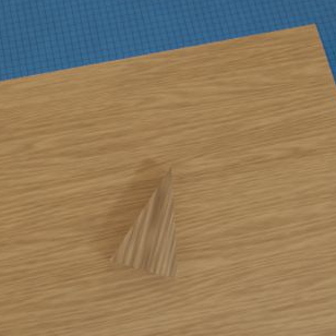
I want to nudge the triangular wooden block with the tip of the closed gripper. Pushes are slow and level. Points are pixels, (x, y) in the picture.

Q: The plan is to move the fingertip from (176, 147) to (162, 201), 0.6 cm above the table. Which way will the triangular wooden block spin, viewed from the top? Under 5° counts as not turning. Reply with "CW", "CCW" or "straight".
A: straight

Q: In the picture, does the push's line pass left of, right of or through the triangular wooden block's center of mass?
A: Through it

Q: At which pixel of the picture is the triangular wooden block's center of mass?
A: (152, 235)

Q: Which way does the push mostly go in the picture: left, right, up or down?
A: down
